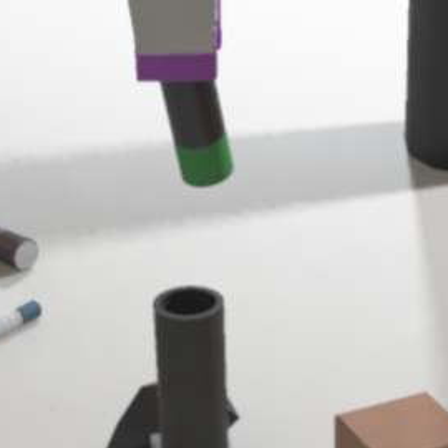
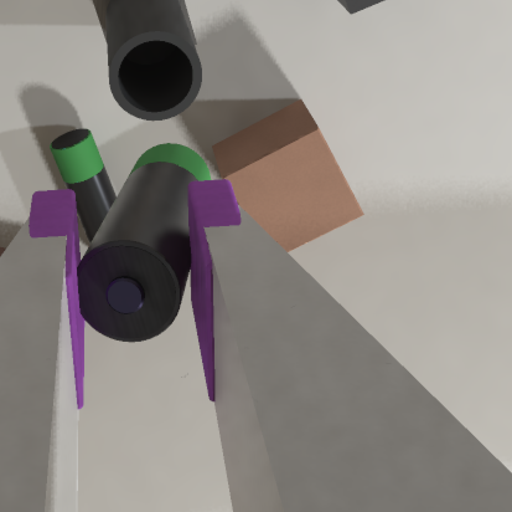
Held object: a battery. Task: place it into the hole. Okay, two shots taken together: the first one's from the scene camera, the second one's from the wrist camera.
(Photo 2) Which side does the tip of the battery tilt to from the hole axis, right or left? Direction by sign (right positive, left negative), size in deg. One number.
10
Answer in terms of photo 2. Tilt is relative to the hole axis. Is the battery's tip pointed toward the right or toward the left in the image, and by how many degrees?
Toward the right, 10°
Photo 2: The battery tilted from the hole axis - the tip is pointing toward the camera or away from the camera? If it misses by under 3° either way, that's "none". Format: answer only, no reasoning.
away
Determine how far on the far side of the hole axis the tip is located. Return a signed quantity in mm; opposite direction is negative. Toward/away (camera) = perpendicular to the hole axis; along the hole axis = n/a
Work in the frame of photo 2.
6.7
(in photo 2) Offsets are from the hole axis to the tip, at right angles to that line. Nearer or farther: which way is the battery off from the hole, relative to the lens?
Farther
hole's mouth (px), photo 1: [188, 302]
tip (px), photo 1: [207, 172]
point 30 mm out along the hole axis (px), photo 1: [184, 204]
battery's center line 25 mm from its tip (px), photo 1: [190, 93]
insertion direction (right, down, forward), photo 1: [0.06, 0.85, 0.52]
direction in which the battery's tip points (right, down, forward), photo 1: [0.22, 0.73, 0.65]
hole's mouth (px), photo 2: [155, 76]
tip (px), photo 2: [171, 181]
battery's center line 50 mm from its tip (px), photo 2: [126, 293]
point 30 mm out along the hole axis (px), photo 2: [165, 127]
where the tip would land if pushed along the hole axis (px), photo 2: [157, 106]
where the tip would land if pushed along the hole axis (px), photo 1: [212, 301]
